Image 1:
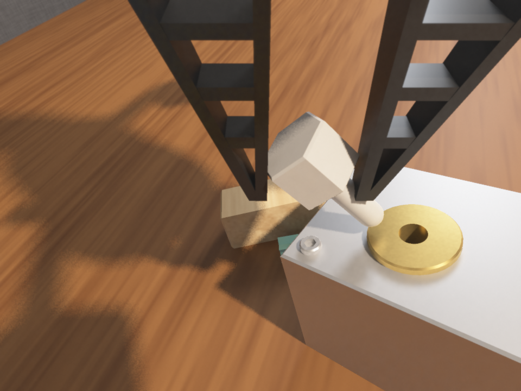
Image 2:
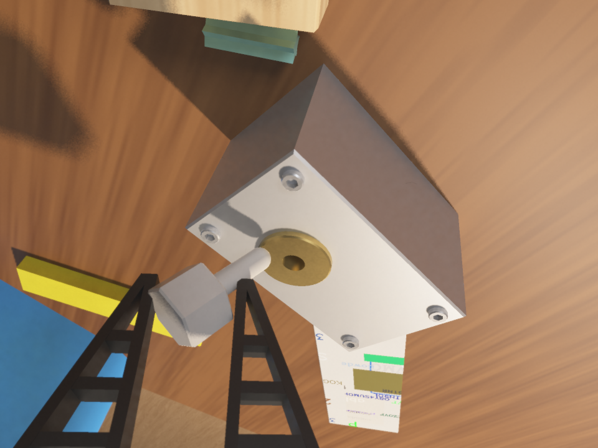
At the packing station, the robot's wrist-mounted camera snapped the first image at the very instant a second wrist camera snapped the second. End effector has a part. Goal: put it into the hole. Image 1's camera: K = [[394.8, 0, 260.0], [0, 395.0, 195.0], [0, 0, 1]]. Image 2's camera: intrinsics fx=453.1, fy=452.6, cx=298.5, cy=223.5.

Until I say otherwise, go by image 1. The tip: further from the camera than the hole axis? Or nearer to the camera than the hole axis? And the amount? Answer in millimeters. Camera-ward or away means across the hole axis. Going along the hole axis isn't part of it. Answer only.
2 mm further
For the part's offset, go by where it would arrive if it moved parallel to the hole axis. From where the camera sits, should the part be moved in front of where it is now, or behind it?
in front
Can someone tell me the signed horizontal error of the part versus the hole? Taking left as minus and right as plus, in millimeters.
-8 mm
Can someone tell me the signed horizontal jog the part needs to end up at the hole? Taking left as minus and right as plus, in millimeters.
+8 mm
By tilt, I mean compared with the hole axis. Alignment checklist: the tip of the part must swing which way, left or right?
left
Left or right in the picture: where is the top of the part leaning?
Left
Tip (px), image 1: (377, 220)
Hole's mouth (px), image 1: (413, 233)
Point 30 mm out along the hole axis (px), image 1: (416, 116)
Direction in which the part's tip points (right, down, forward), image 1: [0.72, 0.54, 0.44]
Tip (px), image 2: (267, 253)
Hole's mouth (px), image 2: (293, 263)
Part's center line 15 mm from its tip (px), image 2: (221, 284)
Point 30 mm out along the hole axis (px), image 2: (266, 365)
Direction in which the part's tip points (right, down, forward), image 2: [0.69, -0.45, 0.57]
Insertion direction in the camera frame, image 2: [0.19, -0.69, 0.70]
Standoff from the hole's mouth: 2 mm
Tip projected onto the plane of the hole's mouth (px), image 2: (269, 248)
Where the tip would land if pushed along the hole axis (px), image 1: (378, 226)
